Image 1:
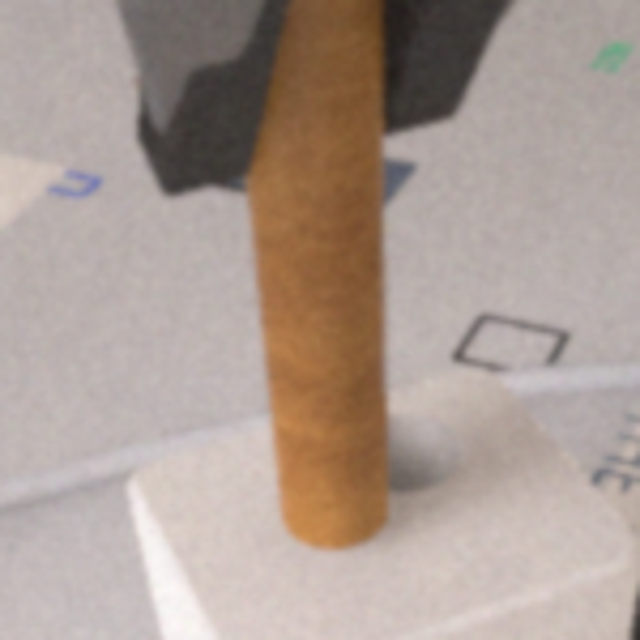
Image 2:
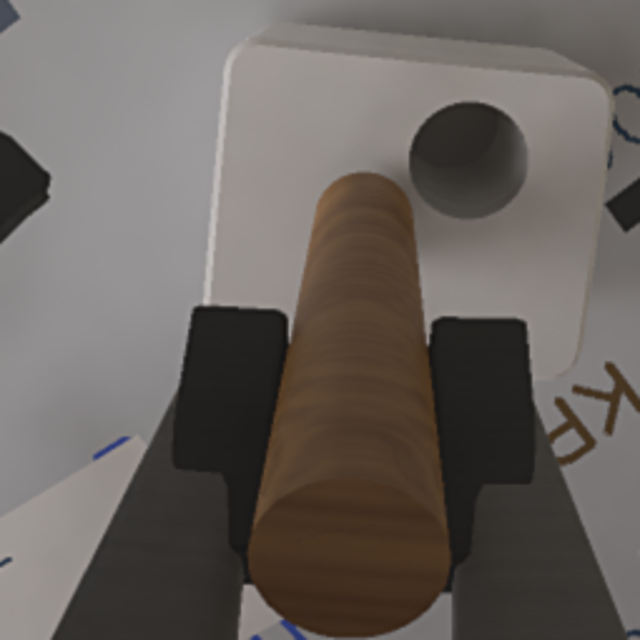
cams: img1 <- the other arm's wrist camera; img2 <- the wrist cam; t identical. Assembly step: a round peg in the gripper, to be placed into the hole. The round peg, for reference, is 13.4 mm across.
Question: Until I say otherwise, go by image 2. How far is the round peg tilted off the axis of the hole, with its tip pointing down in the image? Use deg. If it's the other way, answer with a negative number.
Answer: -3
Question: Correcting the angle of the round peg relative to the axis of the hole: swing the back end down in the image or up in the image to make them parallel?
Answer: Up
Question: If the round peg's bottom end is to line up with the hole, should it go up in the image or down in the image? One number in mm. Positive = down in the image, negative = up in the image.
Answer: -7.7
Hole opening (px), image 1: (402, 451)
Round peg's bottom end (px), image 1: (335, 511)
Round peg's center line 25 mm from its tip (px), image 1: (324, 340)
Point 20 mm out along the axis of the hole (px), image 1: (397, 315)
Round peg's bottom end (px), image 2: (363, 219)
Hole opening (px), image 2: (469, 161)
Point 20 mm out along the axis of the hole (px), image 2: (482, 189)
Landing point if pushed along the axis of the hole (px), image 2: (364, 216)
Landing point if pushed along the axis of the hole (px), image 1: (336, 523)
